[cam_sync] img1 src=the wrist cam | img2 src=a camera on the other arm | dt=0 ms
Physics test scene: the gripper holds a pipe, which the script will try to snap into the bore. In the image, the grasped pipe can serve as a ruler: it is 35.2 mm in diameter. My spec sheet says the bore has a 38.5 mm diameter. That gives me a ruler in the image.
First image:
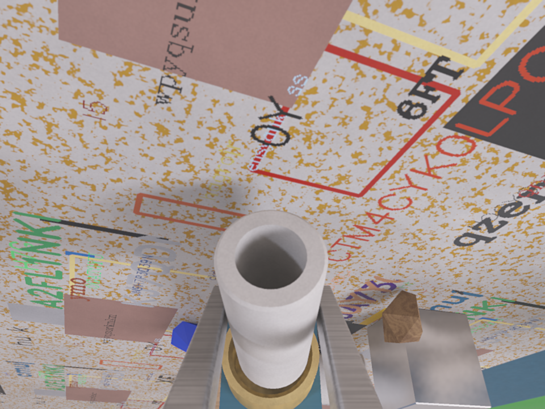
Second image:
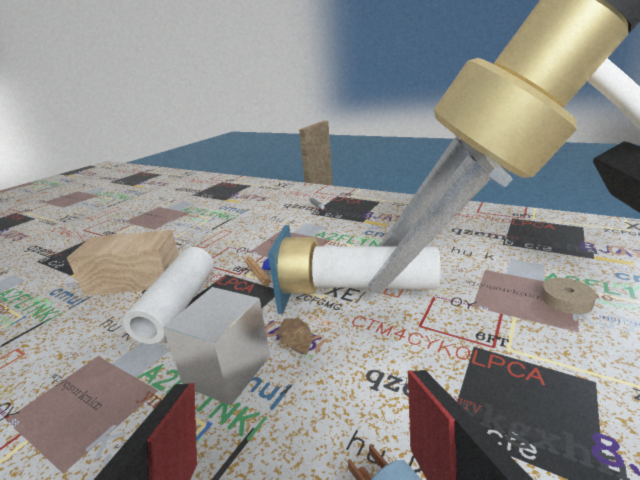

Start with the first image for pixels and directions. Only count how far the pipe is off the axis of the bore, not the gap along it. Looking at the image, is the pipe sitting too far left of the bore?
No
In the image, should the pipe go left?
Yes
